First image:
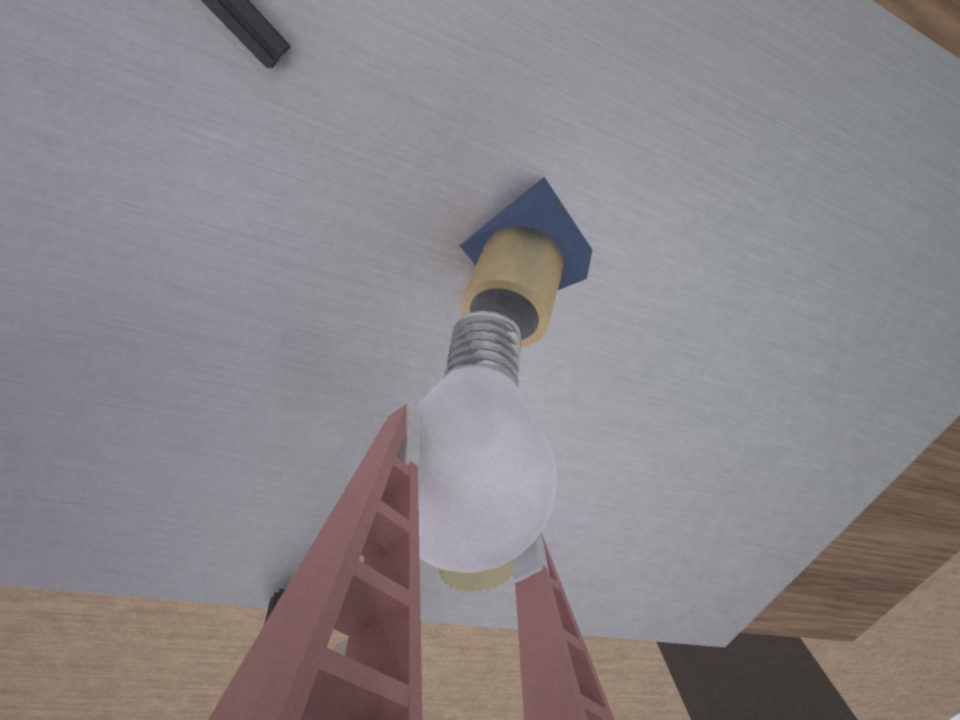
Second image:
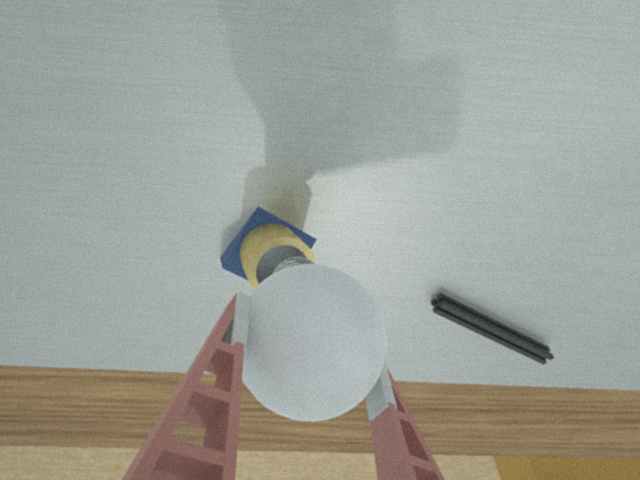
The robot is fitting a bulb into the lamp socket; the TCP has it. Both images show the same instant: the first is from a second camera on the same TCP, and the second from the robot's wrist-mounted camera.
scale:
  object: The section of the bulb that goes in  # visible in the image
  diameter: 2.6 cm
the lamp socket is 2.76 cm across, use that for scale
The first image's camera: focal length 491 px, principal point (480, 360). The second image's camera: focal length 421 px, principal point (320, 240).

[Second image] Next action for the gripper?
Swing the bulb's tail end 9° right, pivoting on its leading end. Move the bulb 3.9 mm left and 1.3 mm up in the image. Then slide it straight in.
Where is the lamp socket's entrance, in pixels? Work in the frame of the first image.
(503, 316)
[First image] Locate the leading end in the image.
(487, 333)
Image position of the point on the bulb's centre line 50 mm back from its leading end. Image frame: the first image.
(470, 455)
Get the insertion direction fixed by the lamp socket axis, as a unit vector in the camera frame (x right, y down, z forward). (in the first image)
[0.26, -0.73, 0.63]
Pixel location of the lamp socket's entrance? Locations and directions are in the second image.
(283, 271)
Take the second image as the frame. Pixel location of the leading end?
(297, 281)
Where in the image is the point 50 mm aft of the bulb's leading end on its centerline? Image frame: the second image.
(308, 329)
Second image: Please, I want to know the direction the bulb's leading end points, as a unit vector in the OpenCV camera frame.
[-0.13, -0.25, 0.96]
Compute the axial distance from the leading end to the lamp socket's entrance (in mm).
13.1 mm
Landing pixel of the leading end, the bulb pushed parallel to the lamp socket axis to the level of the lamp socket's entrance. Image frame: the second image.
(291, 273)
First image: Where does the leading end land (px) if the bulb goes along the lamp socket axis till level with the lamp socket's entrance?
(495, 309)
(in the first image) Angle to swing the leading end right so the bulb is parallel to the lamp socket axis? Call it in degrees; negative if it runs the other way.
9
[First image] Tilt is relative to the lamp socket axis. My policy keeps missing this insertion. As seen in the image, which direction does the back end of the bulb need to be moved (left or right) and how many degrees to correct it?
Left, 9 degrees
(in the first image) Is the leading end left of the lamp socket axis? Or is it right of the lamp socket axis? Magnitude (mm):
left, 3.7 mm
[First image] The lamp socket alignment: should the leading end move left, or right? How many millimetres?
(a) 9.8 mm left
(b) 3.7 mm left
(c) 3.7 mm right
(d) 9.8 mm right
c
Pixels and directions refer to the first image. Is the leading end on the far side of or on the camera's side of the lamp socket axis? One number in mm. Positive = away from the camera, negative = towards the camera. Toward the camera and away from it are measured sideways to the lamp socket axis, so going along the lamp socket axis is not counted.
-1.8
